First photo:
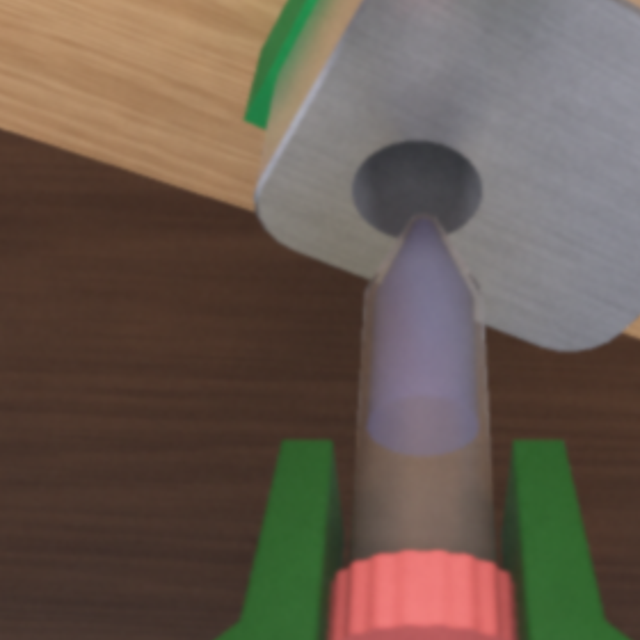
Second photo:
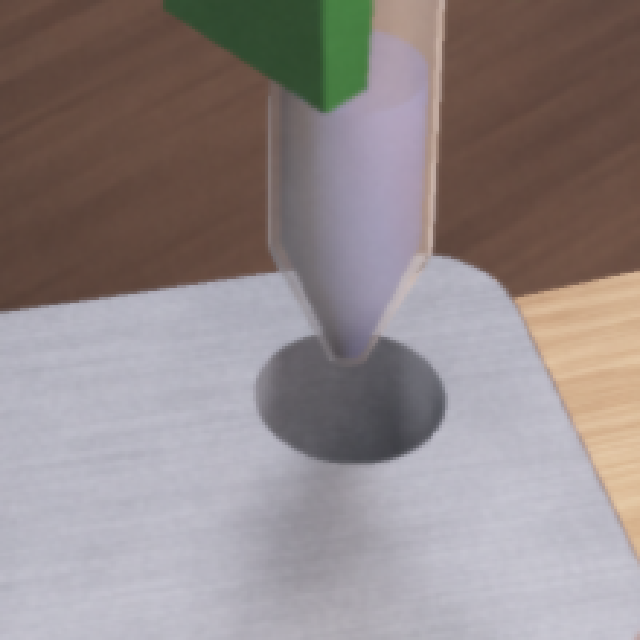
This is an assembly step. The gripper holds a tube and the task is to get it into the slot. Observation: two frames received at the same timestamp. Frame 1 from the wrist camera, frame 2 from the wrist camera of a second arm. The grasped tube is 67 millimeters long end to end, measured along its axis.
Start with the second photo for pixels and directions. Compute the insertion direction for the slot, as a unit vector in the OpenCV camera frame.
[0.01, 0.73, 0.68]
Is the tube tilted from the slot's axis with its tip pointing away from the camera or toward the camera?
Toward
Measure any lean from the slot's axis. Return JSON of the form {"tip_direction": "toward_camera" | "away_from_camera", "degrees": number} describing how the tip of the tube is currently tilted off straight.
{"tip_direction": "toward_camera", "degrees": 2}
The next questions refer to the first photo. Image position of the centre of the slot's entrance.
x=417, y=193
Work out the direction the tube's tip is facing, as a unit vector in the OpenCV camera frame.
[0.00, -0.77, 0.64]
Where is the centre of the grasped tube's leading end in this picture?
x=423, y=223
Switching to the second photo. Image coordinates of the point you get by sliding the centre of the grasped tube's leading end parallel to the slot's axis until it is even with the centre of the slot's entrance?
x=343, y=401
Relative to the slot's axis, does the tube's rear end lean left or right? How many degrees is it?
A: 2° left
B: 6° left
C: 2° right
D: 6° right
A
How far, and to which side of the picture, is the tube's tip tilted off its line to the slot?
2° to the right
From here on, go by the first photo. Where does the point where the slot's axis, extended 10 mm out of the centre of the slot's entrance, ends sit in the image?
x=416, y=235
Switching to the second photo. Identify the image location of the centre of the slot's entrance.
x=350, y=396
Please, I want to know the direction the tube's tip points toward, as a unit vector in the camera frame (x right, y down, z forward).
[0.05, 0.76, 0.65]
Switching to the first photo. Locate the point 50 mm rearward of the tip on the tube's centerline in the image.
x=423, y=516
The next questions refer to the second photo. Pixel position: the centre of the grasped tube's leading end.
x=347, y=353
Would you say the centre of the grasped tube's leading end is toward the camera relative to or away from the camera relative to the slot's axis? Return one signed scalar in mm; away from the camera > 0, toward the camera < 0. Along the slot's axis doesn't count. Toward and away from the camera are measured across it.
-0.8
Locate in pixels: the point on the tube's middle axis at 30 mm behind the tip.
x=353, y=129
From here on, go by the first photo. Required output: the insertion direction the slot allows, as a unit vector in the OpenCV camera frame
[0.00, -0.73, 0.68]
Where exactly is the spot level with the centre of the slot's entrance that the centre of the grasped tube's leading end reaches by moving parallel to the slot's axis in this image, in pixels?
x=423, y=192
